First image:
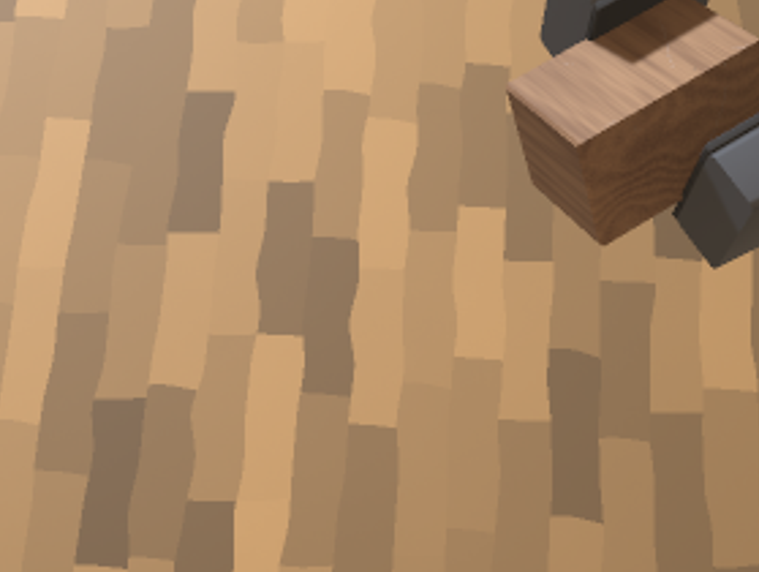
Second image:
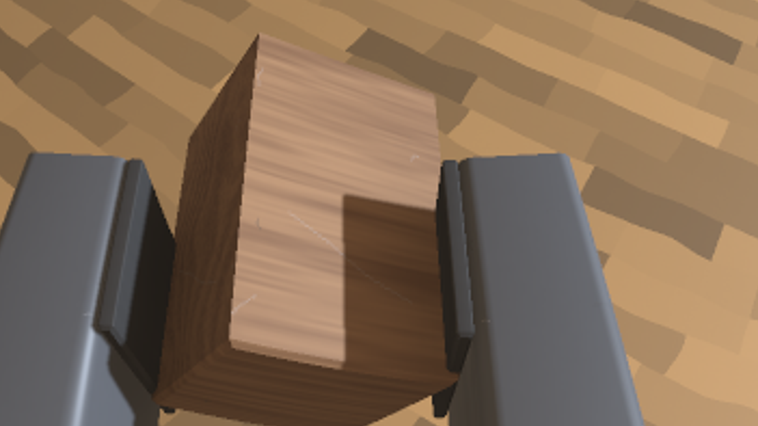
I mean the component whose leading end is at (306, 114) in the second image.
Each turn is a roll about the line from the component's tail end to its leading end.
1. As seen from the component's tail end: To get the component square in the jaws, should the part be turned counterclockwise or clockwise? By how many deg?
counterclockwise, 29°
